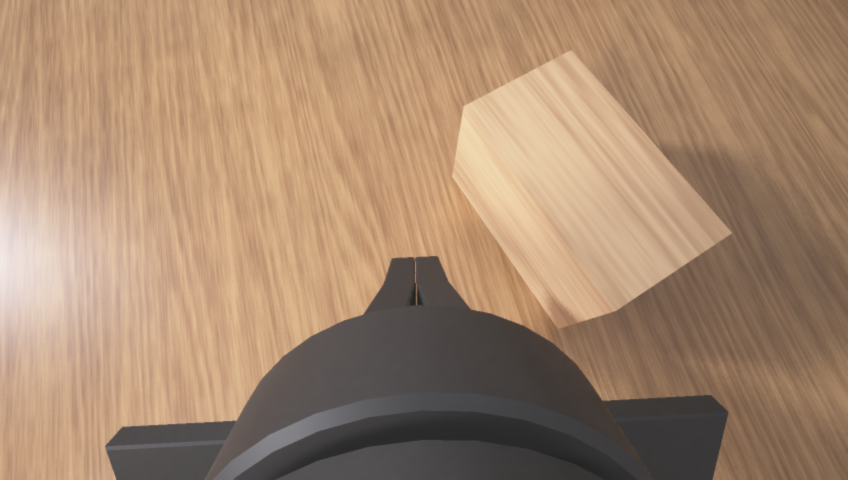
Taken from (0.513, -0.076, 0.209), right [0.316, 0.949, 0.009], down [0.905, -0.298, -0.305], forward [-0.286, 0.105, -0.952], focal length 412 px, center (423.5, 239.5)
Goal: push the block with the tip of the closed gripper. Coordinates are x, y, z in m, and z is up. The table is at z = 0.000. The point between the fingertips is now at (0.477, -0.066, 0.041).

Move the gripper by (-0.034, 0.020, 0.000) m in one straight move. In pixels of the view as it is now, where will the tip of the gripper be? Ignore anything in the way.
(434, 191)

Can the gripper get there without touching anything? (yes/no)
yes
